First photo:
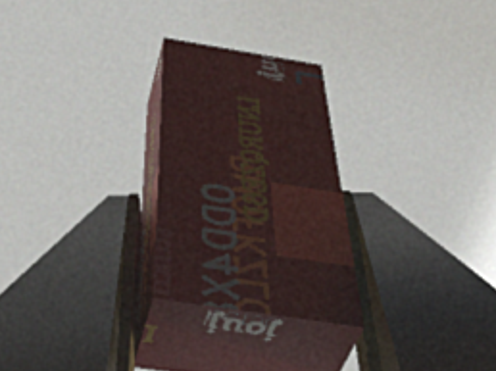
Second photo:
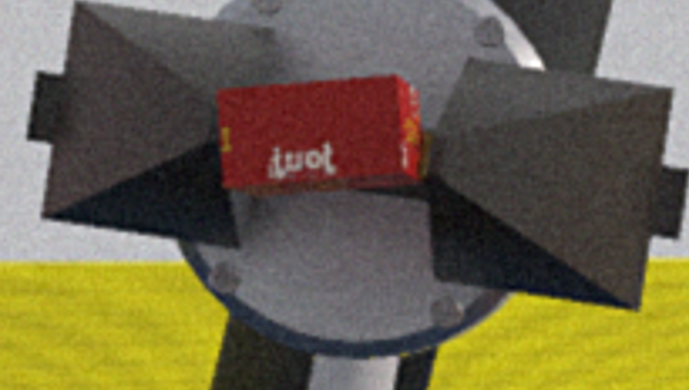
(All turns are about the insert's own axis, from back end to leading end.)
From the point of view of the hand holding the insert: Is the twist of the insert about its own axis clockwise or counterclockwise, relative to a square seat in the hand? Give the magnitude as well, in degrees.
13 deg clockwise
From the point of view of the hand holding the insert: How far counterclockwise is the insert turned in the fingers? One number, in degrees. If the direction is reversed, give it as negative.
-13
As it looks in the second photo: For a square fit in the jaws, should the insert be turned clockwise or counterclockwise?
clockwise
